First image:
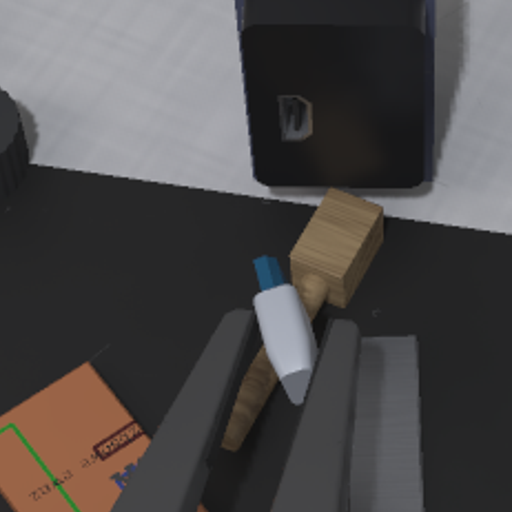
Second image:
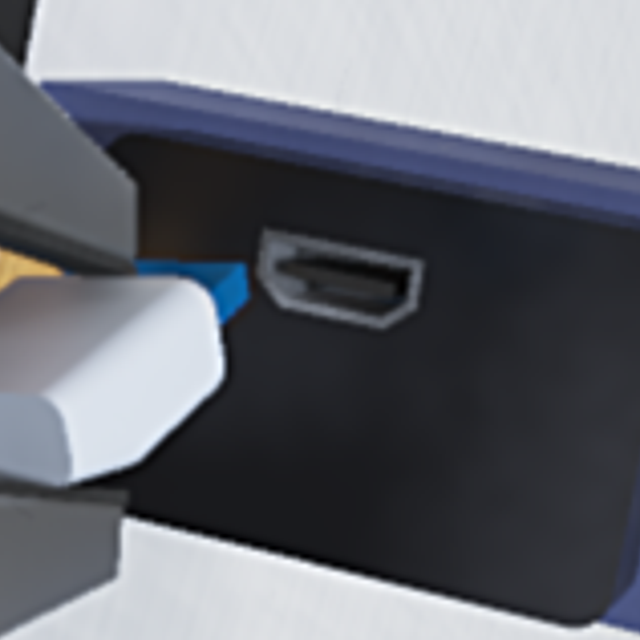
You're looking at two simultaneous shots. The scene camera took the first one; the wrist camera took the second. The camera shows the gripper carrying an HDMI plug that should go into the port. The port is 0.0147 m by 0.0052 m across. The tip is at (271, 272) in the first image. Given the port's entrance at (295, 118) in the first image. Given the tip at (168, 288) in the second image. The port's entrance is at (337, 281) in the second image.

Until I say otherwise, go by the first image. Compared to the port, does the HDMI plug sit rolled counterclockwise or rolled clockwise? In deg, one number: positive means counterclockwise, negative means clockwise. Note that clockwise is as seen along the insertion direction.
11
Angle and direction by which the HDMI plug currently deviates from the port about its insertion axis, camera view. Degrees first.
11° counterclockwise
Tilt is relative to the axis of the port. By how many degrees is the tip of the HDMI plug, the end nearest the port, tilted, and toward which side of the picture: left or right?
16° to the left
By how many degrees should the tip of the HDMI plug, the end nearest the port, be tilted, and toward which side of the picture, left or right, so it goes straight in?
16° to the right
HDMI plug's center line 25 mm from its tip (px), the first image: (298, 372)
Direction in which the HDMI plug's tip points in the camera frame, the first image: [-0.27, -0.76, 0.59]
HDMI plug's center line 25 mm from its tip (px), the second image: (9, 417)
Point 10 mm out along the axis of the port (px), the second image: (300, 291)
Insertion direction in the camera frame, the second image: [0.33, -0.22, 0.92]
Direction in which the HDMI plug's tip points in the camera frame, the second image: [0.37, -0.47, 0.80]
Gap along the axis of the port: 41 mm
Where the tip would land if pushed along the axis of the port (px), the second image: (343, 248)
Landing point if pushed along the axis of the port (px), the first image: (281, 117)
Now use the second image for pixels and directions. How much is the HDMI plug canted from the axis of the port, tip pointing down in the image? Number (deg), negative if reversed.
-14
